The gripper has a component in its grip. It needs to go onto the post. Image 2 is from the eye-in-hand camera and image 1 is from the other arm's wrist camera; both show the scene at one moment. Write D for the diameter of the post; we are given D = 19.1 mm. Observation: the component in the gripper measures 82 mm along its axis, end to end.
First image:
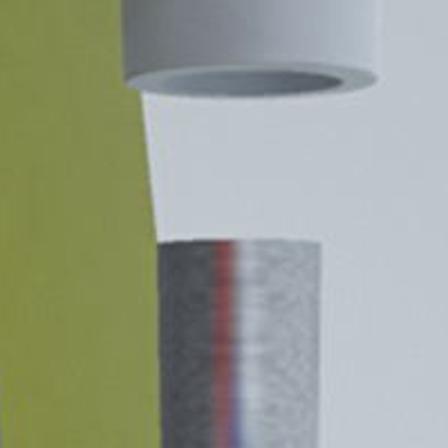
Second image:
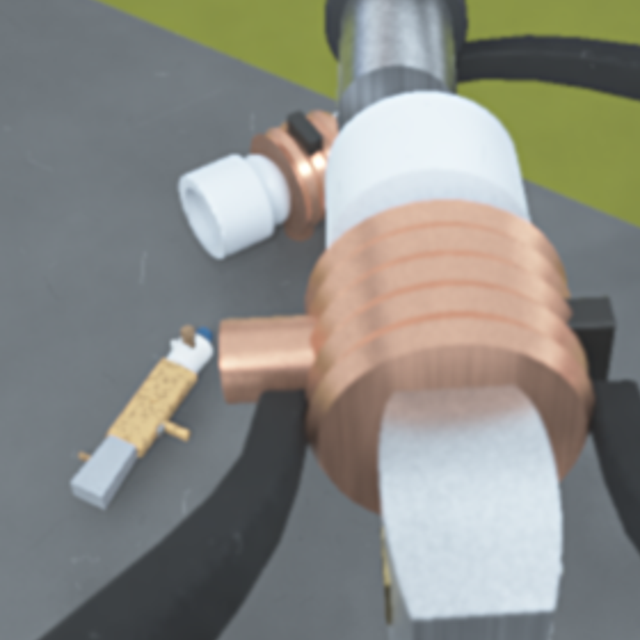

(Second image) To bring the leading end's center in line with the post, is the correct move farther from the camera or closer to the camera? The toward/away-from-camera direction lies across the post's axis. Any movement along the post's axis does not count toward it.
farther
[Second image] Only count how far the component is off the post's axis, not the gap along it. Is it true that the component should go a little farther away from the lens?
Yes
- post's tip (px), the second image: (397, 120)
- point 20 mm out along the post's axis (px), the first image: (239, 56)
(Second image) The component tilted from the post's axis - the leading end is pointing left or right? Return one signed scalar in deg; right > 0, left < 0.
-2.8
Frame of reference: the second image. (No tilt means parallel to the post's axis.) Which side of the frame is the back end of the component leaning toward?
Right
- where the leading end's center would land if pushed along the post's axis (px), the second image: (419, 112)
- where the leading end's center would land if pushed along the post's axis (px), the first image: (250, 241)
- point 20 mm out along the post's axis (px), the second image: (399, 198)
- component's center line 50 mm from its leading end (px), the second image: (451, 428)
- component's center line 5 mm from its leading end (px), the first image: (250, 33)
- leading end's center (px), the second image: (421, 175)
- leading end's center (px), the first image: (251, 84)
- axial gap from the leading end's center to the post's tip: 16.5 mm
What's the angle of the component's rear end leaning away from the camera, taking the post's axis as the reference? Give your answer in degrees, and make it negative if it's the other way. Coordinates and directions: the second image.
0.4
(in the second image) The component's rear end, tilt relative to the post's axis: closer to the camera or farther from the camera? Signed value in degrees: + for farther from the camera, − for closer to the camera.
0.4
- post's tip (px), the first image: (239, 243)
